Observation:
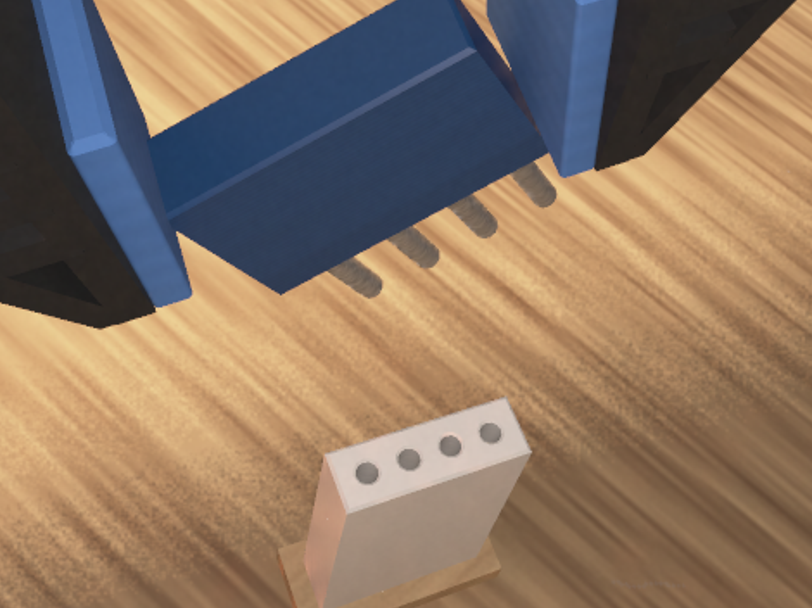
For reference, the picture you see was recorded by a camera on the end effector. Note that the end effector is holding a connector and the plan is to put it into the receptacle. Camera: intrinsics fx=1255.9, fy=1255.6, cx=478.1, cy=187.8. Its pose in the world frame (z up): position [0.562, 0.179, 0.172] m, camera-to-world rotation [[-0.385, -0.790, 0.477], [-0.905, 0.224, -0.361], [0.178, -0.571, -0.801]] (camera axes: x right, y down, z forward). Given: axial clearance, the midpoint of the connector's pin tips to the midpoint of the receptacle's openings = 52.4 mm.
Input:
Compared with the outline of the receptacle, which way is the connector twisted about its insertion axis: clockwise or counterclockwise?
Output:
It's twisted clockwise.
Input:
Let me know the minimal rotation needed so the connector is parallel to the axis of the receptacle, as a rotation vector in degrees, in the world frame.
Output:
[33, -1, 0]
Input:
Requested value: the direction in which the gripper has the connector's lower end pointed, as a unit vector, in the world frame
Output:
[-0.01, -0.54, -0.84]
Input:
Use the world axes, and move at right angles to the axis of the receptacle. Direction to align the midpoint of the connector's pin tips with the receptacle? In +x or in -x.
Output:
+x
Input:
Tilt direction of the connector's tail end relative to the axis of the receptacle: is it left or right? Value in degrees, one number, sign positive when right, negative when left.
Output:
-26
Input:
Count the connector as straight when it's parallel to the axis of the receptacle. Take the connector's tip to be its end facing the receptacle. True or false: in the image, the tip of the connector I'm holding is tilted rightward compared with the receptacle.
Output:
True
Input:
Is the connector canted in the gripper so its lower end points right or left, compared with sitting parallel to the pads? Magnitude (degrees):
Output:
Right, 21 deg
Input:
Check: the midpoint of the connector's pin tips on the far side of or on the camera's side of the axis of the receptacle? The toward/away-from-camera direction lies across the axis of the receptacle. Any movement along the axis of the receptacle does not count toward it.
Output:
Camera's side
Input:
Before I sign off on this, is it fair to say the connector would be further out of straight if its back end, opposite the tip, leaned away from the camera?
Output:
No
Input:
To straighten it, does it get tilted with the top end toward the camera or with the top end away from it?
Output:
Top away
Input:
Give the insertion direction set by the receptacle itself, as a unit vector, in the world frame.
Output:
[0.00, 0.00, -1.00]
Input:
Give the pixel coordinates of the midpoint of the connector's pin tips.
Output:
(456, 241)
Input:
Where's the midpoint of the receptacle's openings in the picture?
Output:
(430, 451)
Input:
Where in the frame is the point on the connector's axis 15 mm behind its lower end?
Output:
(375, 165)
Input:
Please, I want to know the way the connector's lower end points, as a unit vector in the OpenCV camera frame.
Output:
[0.35, 0.37, 0.86]
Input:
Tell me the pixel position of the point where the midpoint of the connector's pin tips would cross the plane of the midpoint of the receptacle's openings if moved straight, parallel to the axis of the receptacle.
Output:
(378, 496)
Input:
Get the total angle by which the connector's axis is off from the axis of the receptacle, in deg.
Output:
33 deg
